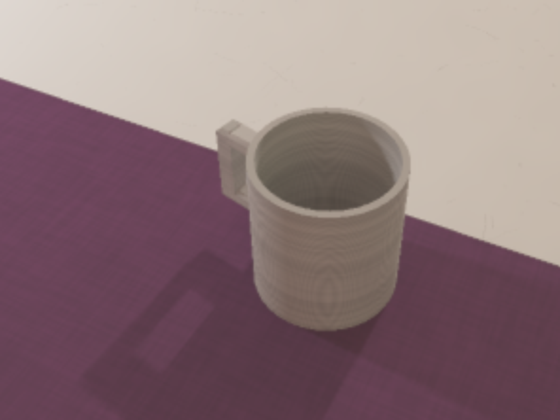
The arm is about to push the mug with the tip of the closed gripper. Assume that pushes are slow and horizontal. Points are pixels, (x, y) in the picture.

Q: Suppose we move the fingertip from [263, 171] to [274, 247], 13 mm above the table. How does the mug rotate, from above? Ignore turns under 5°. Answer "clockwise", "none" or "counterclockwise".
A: counterclockwise
